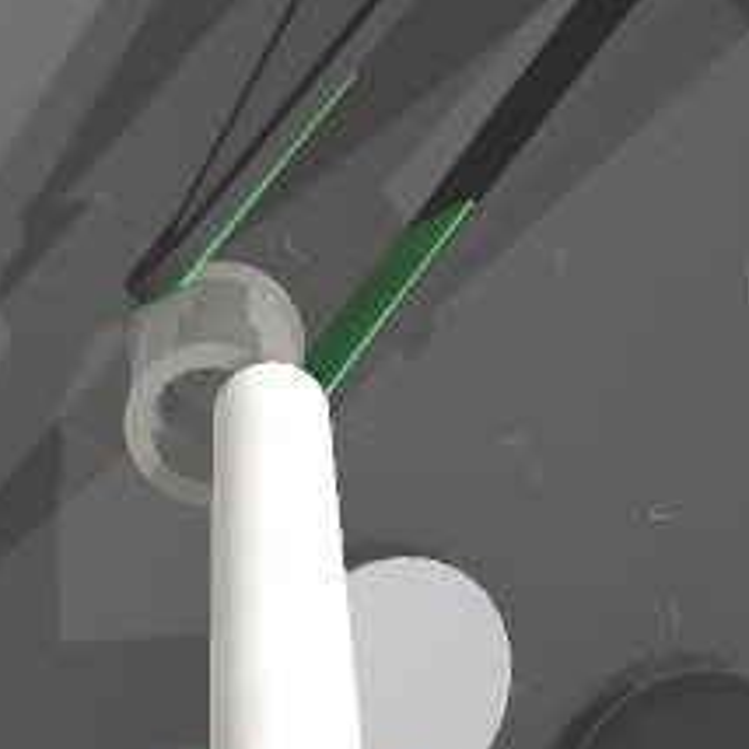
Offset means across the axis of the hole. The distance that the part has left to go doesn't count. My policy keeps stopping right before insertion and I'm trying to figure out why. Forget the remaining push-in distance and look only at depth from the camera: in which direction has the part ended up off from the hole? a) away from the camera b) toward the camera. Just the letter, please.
b

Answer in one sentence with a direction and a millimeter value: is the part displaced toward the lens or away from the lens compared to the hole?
It is displaced 3.4 mm toward the lens.

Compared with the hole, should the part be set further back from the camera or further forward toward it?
Further back

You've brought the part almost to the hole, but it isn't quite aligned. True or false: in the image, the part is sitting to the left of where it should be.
False

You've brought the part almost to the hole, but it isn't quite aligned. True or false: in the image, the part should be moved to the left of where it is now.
True

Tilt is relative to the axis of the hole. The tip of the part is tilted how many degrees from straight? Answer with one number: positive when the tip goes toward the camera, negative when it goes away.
+7.3°

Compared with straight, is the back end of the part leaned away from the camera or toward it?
Away from the camera

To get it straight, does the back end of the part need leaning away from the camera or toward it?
Toward the camera
